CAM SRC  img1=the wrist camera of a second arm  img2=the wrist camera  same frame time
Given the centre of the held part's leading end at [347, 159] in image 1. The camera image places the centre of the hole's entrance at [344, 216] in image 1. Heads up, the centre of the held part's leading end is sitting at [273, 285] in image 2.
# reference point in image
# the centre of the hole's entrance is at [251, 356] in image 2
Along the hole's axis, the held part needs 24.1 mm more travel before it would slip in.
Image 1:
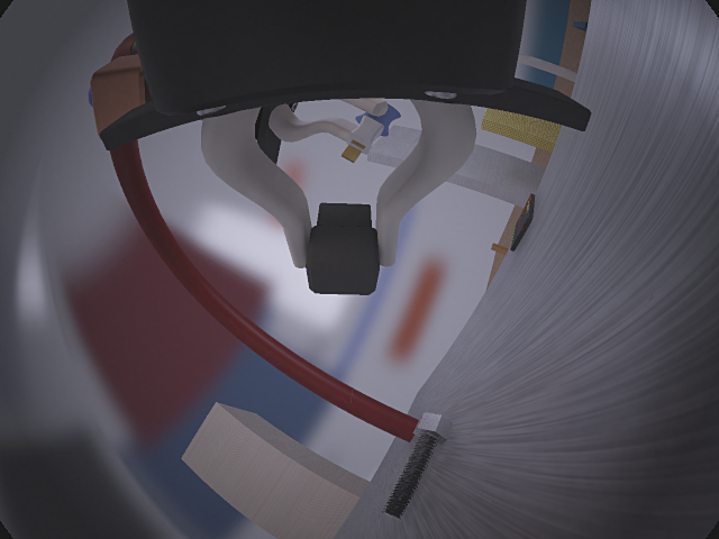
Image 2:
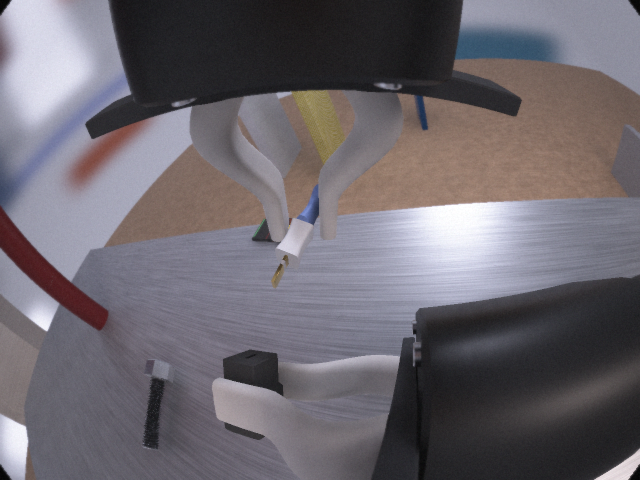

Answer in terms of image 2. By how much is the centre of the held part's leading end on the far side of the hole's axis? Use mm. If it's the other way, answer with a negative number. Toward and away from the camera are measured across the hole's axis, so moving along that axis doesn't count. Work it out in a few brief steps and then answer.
Image 2: tip at [273, 285], hole at [251, 356]
Image 1: tip at [347, 159], hole at [344, 216]
Let g be the gap along the axis, d the offset away from image 2's camera, and s the offset to the right in image 2
s ≈ 7.4 mm
In image 2 it looks 22.1 mm out along the axis: 0.96 g + 0.26 d - 0.01 s = 22.1
In image 1 it looks 0.1 mm across the axis (right is positive): 0.87 d + 0.49 s = 0.1
Solving: g = 24.2 mm, d = -4.1 mm
So: -4.1
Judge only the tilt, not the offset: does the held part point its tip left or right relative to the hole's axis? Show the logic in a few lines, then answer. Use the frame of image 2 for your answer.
Tip at [273, 285]
30 mm back along its center line: [310, 214]
If it were straight, that would be at [276, 195]
The difference has a component of 37.3 px right
At about 2.8 px/mm, that's 37.3 / 2.8 = 13.3 mm
Its rear end leans asin(13.3 / 30) = 26° that way, so its tip points left
So: Left
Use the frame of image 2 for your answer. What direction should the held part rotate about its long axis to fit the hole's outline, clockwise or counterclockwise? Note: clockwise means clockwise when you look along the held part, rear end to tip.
Clockwise
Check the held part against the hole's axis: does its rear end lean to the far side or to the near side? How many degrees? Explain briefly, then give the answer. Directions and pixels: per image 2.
If it were straight, the held part would be seen about 91° from end-on
It's seen about 106° from end-on
Its rear end leans 106 - 91 = 15° to the far side, so its tip points to the near side
So: Far side, 15 degrees
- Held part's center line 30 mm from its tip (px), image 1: [378, 117]
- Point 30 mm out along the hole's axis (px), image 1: [346, 169]
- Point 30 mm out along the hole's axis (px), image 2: [250, 266]
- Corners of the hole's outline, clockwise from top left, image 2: [244, 357], [254, 354], [257, 354], [248, 358]
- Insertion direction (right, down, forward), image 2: [0.01, 0.98, -0.21]
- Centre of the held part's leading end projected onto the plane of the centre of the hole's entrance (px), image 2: [274, 359]
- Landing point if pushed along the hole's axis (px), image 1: [345, 196]
